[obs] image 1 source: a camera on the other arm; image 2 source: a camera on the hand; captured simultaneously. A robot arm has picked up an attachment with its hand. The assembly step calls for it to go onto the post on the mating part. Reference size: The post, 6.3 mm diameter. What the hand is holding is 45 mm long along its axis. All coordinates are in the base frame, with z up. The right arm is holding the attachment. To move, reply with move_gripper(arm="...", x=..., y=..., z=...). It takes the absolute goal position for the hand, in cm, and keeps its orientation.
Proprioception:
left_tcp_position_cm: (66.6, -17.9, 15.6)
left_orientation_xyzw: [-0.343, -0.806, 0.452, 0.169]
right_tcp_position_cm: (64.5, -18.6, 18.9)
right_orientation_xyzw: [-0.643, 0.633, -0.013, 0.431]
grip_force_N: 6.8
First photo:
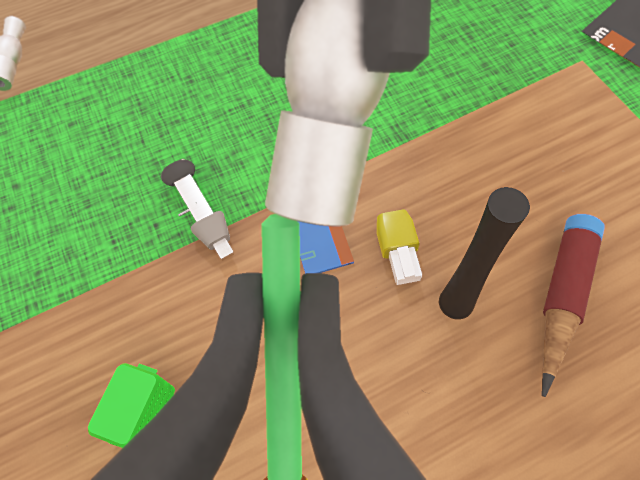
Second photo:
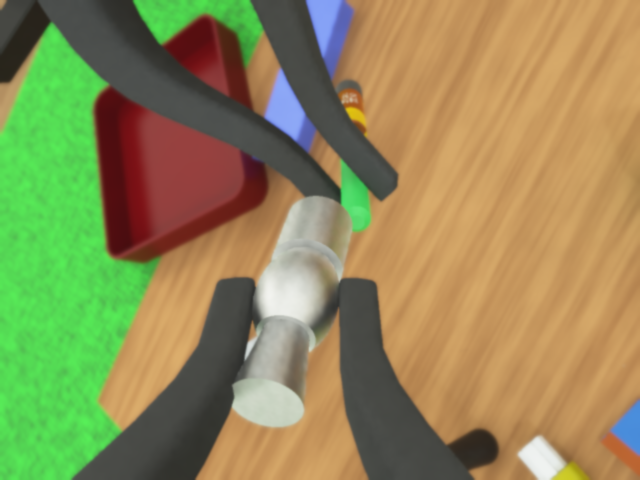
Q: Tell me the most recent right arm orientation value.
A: [-0.643, 0.633, -0.013, 0.431]
